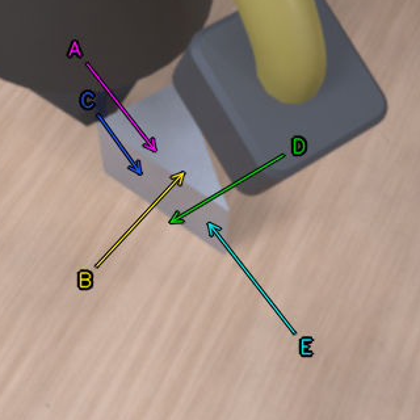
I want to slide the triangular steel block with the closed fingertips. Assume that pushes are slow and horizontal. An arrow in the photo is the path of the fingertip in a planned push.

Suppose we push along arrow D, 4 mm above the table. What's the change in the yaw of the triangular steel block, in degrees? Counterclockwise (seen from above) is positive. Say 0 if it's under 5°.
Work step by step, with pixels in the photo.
The push goes from (283, 155) to (171, 222).
In the photo, it goes mostly left.
The center of mass is at (168, 160). Projected to the push's height, it's at (168, 176).
The push's line passes below the center of mass.
Pushing left, below the center of mass, turns it clockwise.
Answer: -59
